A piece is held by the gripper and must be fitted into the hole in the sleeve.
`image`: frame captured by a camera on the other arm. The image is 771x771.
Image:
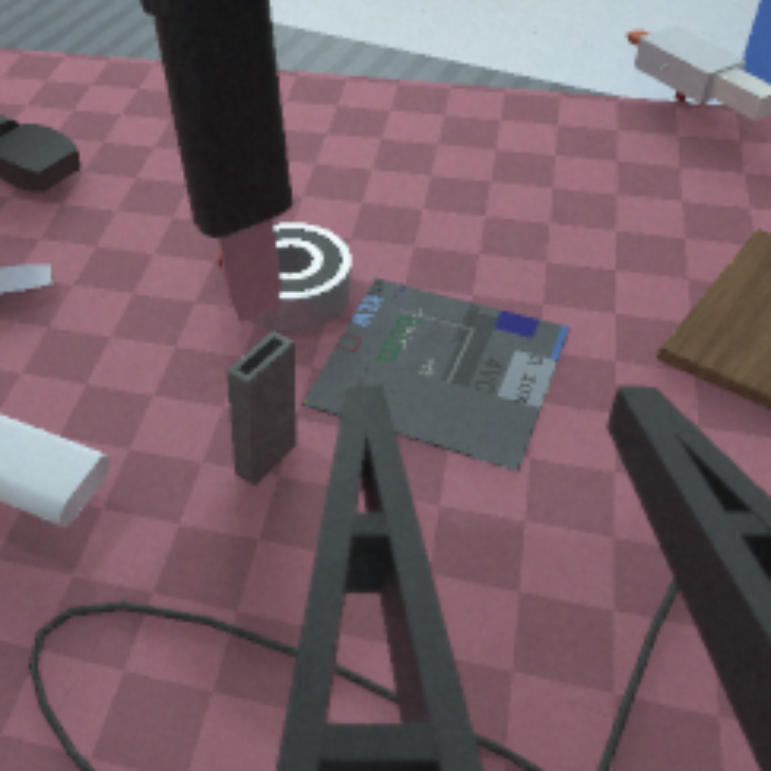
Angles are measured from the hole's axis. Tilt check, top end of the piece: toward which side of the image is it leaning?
Left

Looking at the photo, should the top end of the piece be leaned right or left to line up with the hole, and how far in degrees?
Right, 5°

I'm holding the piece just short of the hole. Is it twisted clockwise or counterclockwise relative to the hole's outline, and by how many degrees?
Clockwise, 25 degrees.

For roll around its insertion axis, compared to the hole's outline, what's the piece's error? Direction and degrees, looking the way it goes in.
Clockwise 25°
